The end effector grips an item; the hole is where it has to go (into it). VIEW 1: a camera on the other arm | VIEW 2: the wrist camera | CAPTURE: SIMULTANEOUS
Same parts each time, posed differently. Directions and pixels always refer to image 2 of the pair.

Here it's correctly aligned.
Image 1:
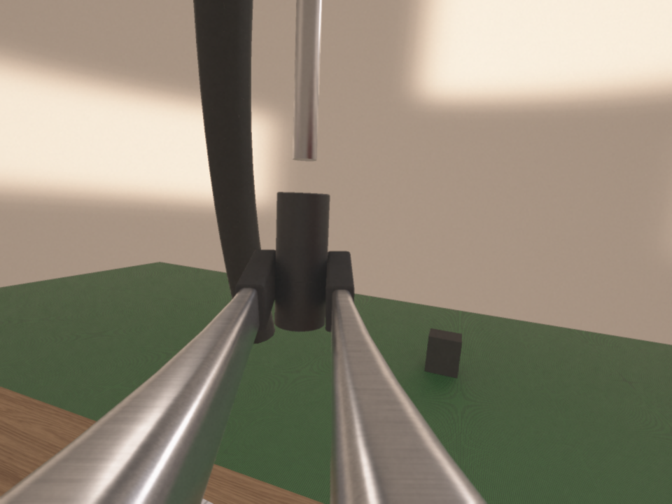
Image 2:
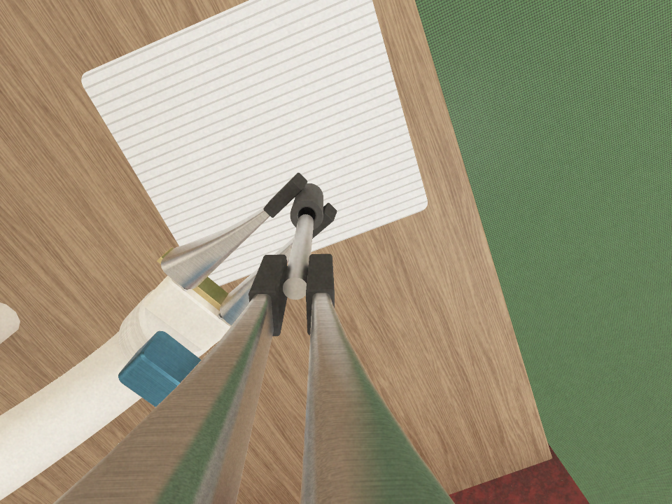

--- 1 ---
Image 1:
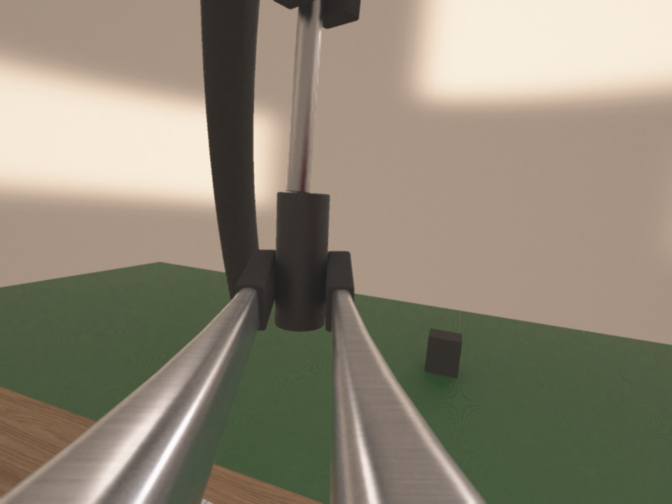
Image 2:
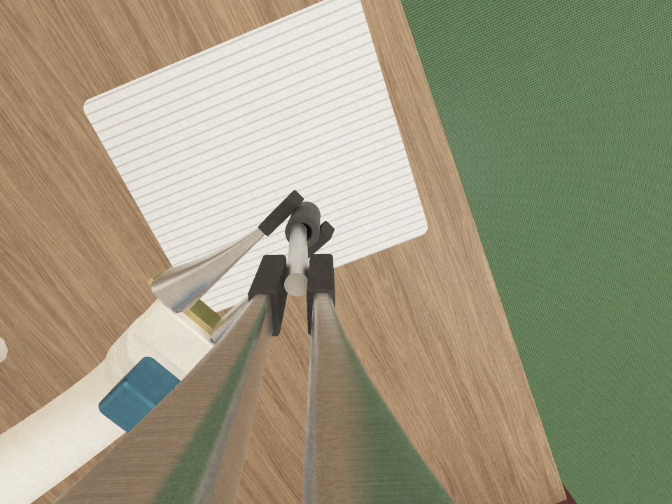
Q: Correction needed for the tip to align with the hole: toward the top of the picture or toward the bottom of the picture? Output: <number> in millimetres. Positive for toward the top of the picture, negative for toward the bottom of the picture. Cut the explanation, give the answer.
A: -1.2

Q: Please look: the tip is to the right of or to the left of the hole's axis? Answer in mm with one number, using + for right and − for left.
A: -1.9

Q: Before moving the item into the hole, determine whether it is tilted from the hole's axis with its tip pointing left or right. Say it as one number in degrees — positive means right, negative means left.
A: -3

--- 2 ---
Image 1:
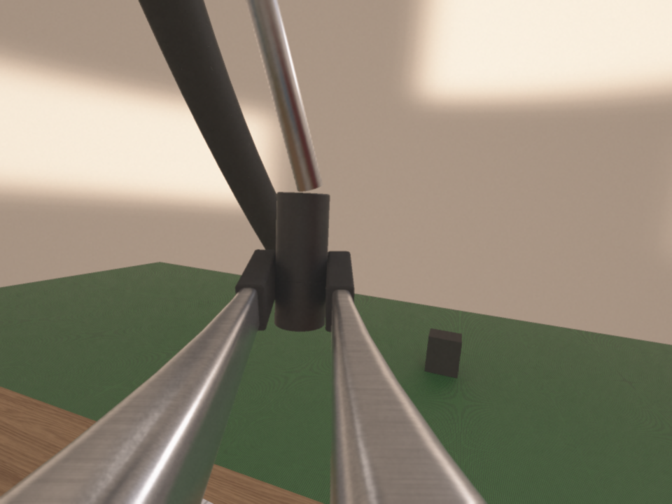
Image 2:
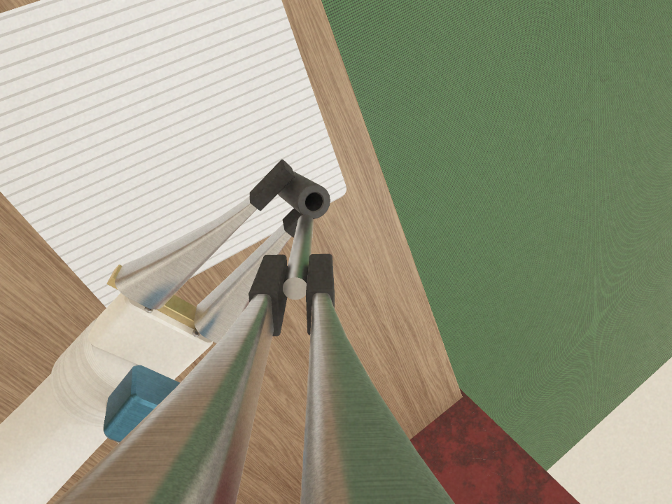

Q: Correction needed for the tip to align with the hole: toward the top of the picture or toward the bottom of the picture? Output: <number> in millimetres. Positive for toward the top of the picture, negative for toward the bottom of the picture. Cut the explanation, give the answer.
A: 9.7

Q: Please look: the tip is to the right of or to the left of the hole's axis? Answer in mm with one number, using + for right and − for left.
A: -5.7

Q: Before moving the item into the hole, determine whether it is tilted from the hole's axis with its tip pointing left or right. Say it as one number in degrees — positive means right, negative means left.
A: 21

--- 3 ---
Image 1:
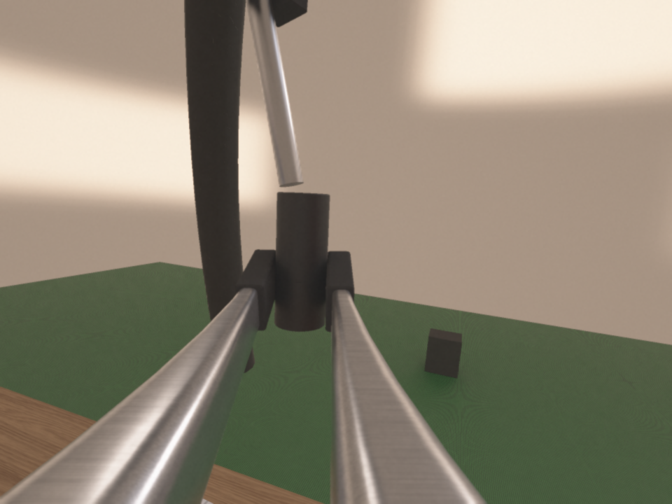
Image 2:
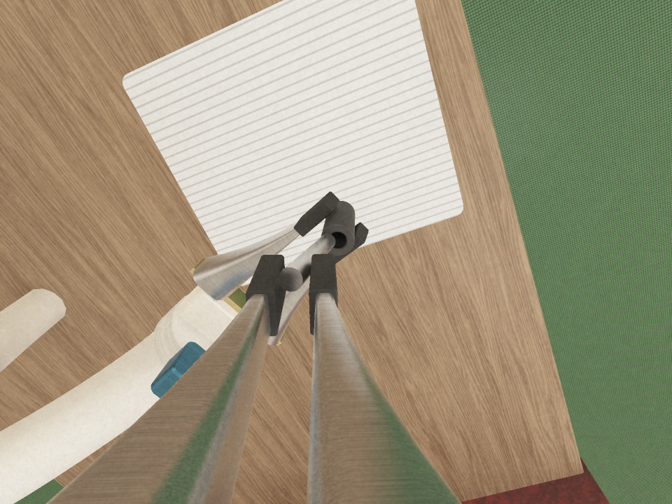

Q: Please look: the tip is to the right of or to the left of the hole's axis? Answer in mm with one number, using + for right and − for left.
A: -5.0

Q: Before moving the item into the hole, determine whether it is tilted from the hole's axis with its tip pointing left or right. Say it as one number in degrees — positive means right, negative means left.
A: 7

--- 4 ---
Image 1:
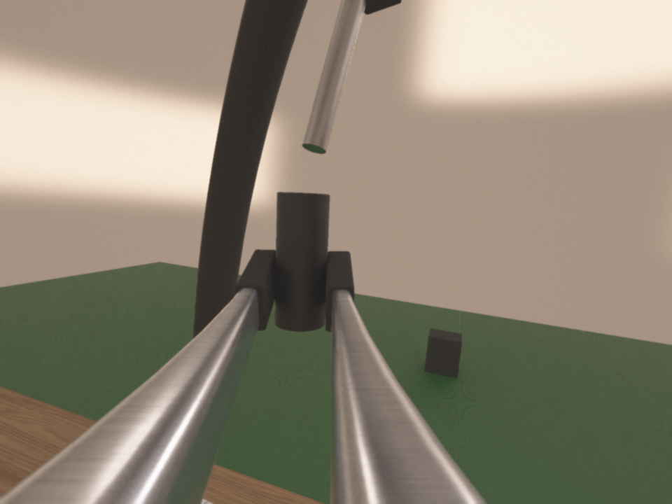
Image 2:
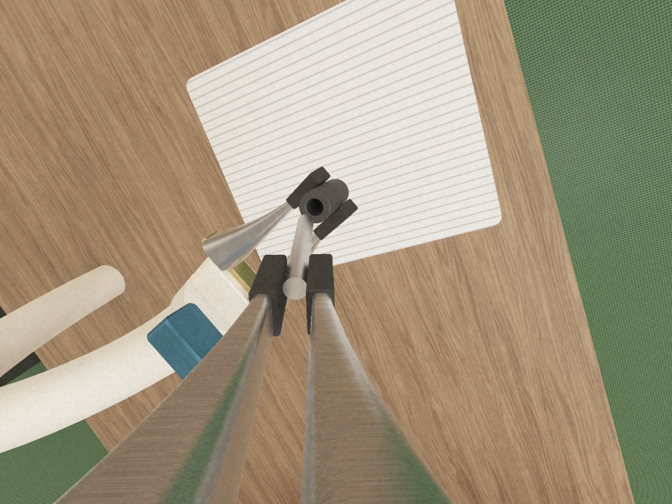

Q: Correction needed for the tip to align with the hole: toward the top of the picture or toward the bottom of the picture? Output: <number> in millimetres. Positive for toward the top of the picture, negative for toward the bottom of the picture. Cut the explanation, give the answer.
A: 4.5

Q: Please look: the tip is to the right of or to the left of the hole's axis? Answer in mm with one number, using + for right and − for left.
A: 0.0

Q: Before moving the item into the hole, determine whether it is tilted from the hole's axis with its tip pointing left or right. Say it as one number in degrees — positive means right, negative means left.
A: -17
